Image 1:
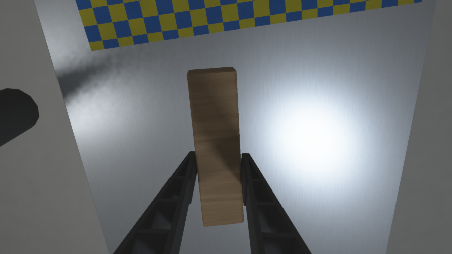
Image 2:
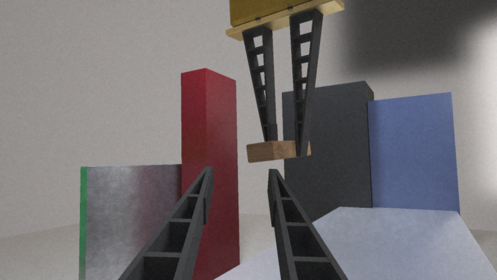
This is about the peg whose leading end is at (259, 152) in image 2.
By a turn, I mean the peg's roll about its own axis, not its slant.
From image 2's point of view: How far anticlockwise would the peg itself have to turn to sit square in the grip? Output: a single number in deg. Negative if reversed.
-5
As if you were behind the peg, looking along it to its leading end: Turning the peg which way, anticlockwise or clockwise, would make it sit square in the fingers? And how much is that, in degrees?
5 degrees anticlockwise
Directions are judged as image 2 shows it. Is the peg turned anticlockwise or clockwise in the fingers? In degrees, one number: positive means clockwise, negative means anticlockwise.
-5
